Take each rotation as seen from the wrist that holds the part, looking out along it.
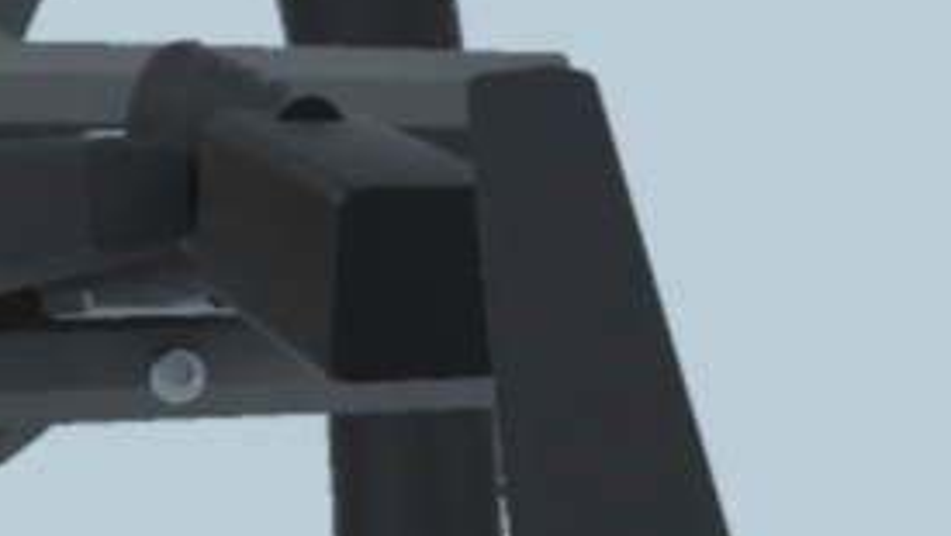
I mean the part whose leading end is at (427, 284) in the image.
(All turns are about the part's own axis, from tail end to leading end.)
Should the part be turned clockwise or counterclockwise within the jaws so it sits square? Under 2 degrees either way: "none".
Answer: none
